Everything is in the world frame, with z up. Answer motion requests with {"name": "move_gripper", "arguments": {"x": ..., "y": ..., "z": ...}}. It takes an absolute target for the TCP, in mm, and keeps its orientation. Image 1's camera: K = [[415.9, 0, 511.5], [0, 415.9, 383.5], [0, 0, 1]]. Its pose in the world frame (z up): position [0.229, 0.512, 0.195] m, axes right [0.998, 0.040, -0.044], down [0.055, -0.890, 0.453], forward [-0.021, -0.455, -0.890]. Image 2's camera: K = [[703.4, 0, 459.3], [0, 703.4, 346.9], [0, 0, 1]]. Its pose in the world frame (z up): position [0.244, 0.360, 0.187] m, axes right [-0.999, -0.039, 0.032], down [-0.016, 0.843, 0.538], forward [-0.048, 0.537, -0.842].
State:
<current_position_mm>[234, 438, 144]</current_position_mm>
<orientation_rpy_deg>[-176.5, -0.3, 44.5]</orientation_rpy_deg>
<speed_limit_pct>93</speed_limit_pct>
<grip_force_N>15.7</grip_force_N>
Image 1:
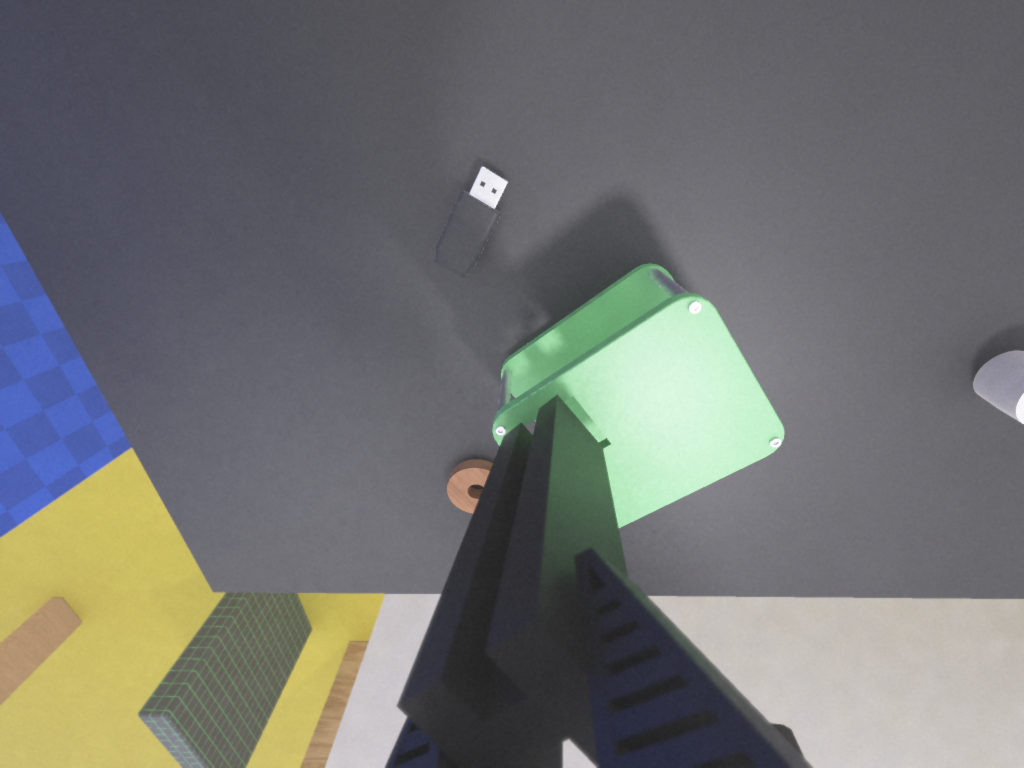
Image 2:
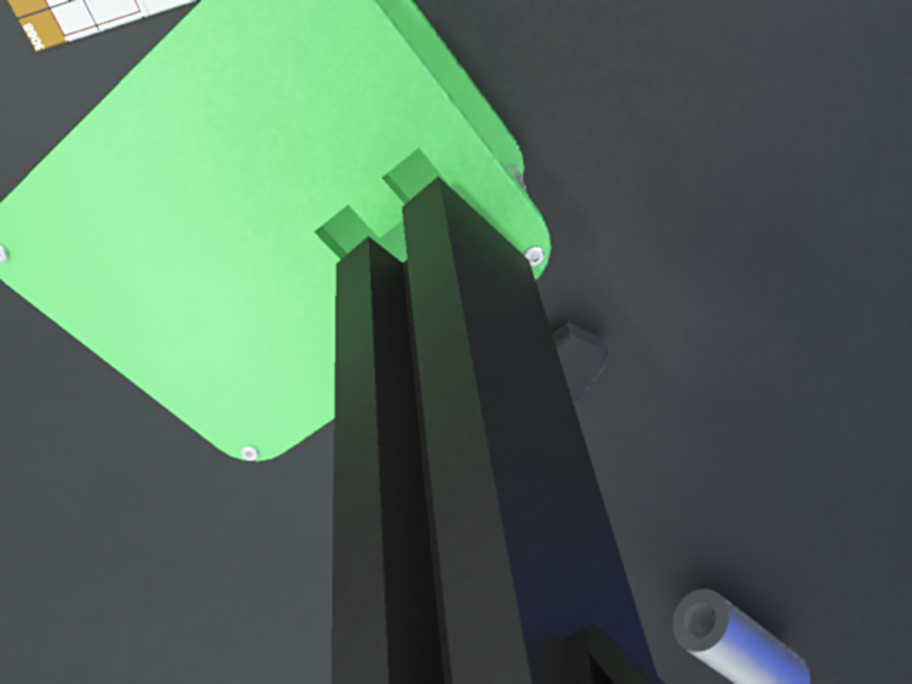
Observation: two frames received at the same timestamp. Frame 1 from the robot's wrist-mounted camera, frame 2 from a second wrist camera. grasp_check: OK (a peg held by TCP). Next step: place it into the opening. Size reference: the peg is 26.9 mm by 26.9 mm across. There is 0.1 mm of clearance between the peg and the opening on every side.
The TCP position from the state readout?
[234, 438, 144]

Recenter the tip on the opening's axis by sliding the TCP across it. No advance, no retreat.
{"name": "move_gripper", "arguments": {"x": 239, "y": 436, "z": 144}}
